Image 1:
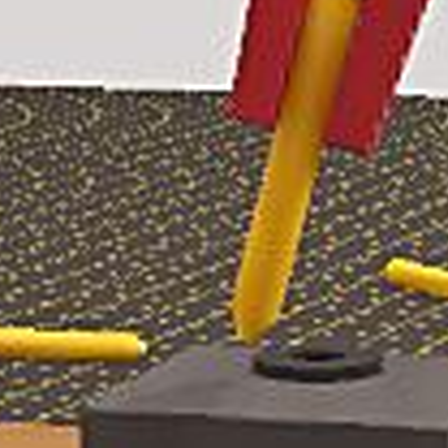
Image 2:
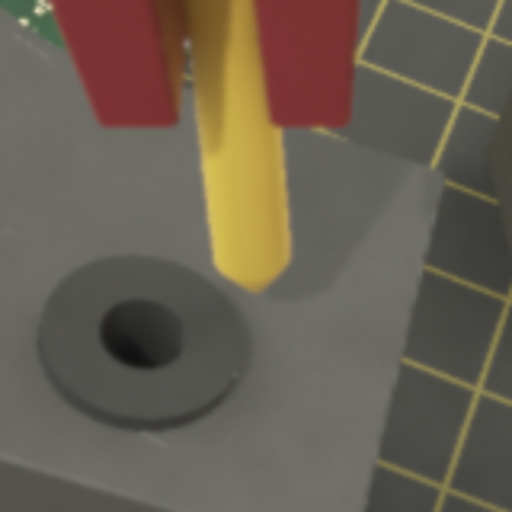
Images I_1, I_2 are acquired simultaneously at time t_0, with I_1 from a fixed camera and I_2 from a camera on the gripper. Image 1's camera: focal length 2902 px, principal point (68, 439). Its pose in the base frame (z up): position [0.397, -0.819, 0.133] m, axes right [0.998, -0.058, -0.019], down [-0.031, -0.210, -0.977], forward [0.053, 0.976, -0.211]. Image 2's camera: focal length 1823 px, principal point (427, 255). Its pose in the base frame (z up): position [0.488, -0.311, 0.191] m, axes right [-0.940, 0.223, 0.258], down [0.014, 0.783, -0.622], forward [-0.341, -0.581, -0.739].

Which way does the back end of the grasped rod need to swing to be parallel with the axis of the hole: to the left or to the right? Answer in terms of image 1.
Left
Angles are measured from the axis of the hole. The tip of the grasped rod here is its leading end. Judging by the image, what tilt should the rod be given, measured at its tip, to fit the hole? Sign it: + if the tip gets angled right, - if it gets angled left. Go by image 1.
14°
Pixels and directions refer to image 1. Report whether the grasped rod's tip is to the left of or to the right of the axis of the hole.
Left
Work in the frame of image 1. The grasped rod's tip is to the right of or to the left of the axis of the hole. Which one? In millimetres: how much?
Left, 10.1 mm
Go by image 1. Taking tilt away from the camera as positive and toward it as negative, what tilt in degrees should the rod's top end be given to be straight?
+5°
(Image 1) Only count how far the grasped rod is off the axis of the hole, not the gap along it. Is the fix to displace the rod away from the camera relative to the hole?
Yes
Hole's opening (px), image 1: (317, 356)
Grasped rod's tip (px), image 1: (246, 340)
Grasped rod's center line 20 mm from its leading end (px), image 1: (281, 207)
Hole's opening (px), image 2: (142, 334)
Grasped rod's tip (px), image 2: (255, 284)
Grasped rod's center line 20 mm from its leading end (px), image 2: (239, 127)
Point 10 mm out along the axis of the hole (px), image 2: (159, 267)
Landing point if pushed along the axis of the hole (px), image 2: (249, 305)
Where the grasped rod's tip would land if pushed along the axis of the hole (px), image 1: (247, 362)
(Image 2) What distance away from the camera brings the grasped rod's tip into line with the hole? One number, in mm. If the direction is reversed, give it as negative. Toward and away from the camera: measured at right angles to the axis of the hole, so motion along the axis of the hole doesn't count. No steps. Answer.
-6.6
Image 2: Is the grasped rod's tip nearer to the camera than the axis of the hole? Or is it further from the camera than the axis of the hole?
Further
